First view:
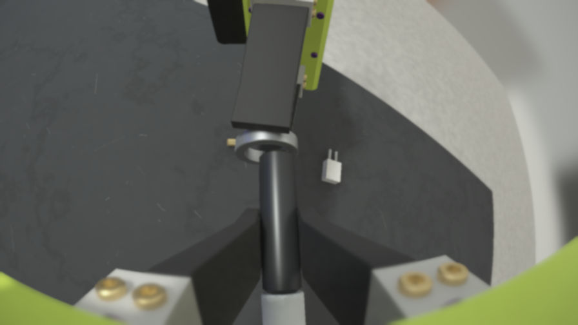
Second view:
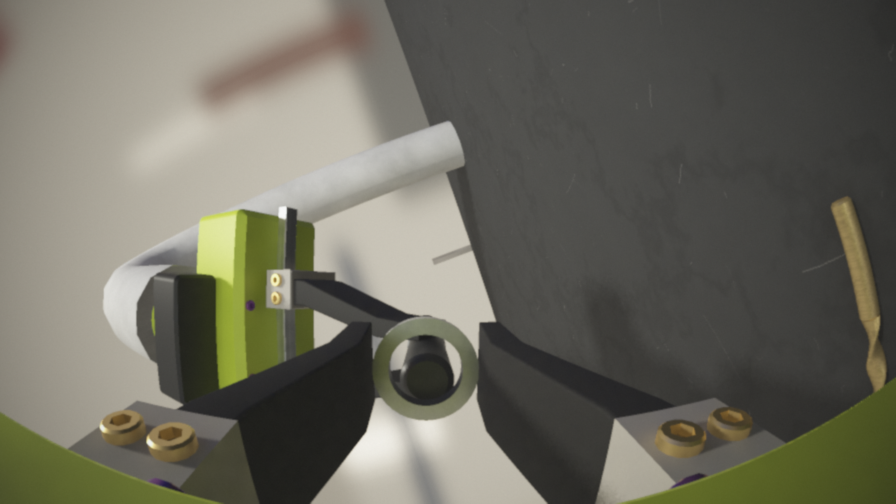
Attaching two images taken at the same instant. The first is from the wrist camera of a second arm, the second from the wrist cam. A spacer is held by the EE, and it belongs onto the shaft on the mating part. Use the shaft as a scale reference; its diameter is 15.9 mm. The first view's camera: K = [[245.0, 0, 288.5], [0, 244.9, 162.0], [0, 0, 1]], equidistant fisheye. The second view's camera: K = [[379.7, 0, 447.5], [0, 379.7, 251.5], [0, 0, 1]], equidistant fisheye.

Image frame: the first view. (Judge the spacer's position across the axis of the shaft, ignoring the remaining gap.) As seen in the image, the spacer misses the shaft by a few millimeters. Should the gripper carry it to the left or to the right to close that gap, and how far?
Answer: To the right, 4 mm
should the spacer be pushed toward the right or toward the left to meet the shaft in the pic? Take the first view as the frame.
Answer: toward the right
